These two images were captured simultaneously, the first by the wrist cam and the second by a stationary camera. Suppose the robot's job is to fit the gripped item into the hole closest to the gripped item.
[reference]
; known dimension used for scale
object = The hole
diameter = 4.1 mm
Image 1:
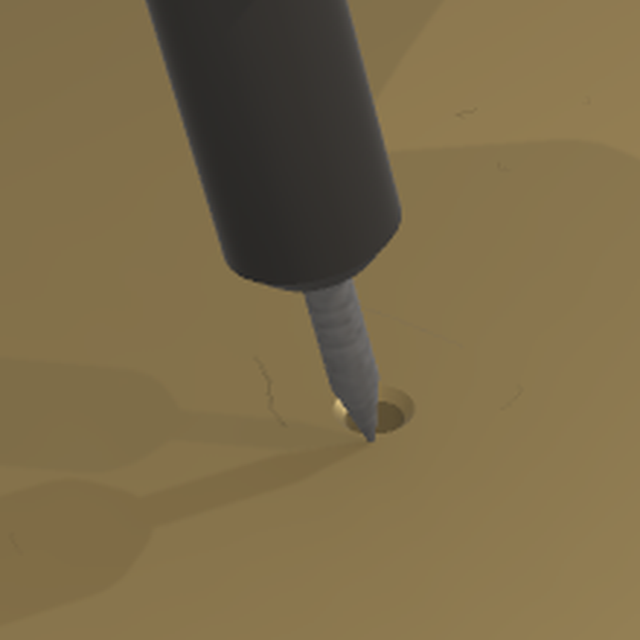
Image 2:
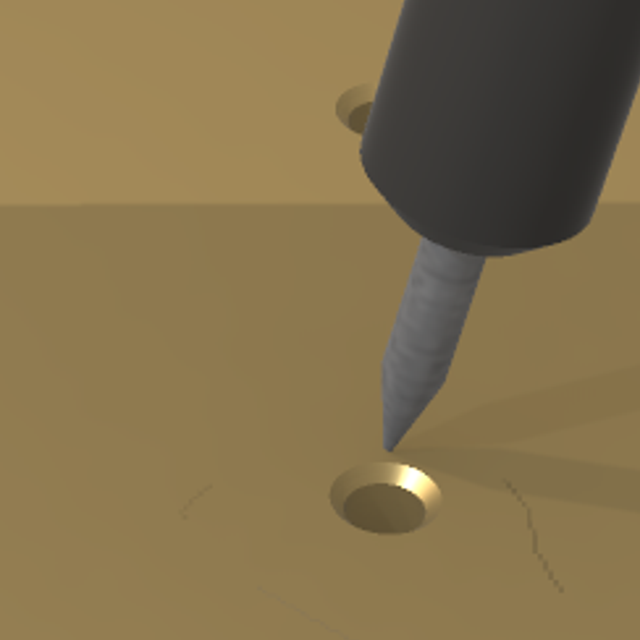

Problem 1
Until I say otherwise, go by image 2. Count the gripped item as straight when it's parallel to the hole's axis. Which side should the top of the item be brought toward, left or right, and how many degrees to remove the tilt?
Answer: Left, 10°
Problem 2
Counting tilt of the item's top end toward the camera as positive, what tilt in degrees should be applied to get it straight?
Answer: 3°
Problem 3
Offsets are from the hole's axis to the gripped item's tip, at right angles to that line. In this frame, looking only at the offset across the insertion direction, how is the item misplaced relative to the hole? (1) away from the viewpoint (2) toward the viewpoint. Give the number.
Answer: 1
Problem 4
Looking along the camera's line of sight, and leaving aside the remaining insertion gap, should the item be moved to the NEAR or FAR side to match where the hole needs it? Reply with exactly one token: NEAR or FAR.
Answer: NEAR
